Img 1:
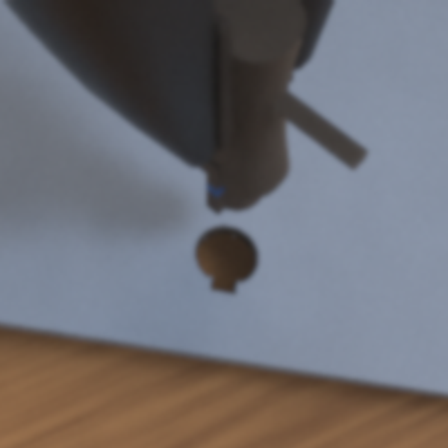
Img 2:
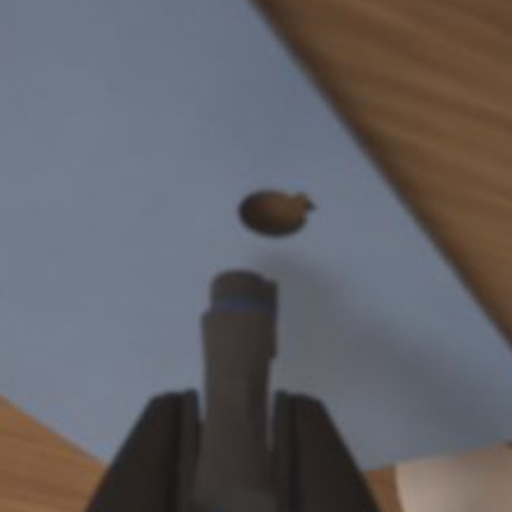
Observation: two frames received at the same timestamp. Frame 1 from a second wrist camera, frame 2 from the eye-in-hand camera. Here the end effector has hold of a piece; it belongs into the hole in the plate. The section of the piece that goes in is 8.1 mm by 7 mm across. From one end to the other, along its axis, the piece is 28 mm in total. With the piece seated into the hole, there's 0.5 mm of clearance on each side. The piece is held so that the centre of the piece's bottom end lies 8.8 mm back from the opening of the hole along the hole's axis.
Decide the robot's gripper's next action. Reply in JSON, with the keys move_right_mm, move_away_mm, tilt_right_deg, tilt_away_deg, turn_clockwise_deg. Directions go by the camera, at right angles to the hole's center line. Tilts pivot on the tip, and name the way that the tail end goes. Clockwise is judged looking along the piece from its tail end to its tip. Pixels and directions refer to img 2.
{"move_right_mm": 2.8, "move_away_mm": -3.2, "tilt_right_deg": -6, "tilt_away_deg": -7, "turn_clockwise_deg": -36}
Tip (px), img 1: (237, 187)
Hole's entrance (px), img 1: (227, 255)
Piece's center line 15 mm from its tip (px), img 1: (238, 104)
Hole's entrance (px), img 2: (272, 214)
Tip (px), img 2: (239, 283)
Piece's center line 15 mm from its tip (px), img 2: (236, 397)
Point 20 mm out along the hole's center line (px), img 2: (254, 348)
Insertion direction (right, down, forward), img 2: [0.12, -0.85, 0.51]
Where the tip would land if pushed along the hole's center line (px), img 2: (247, 228)
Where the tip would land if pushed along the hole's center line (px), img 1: (225, 225)
